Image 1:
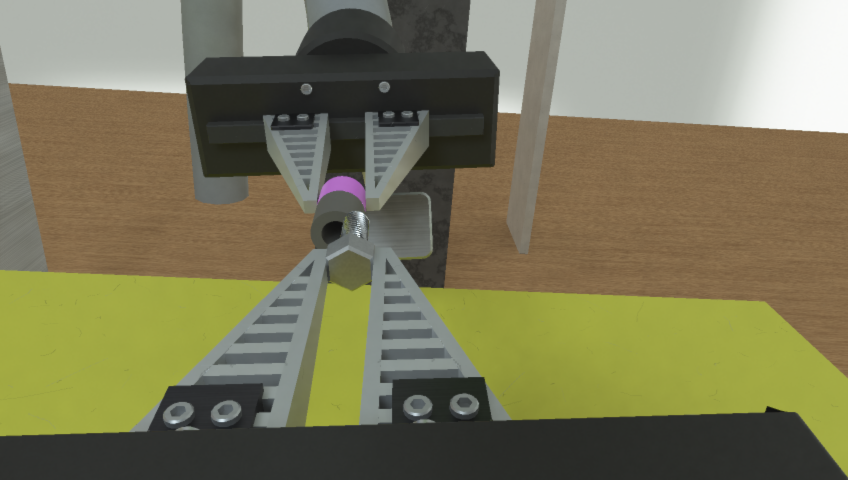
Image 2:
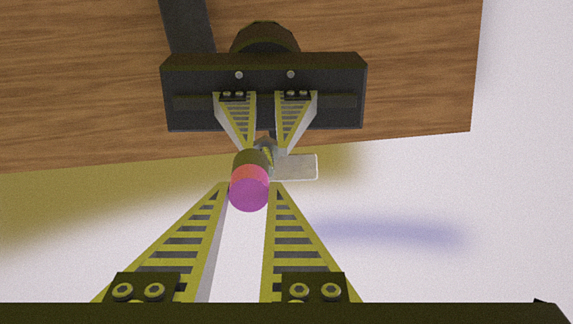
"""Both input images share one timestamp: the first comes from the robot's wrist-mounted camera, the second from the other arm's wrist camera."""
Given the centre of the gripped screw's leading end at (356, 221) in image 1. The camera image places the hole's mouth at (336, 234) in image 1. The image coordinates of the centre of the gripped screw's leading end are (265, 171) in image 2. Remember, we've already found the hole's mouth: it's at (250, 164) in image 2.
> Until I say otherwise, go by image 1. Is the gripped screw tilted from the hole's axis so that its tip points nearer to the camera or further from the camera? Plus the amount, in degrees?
0°

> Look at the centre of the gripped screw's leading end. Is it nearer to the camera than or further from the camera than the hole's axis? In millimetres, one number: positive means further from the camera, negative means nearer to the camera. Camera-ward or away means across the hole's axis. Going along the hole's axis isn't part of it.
-6.3
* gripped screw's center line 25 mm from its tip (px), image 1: (350, 264)
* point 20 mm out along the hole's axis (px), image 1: (330, 268)
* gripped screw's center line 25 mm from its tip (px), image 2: (265, 149)
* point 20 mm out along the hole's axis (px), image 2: (252, 145)
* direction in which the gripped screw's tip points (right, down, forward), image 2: [0.05, 0.45, -0.89]
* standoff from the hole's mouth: 1.7 mm
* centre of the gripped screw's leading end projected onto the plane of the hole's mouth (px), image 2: (265, 173)
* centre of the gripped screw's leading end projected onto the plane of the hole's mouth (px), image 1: (356, 219)
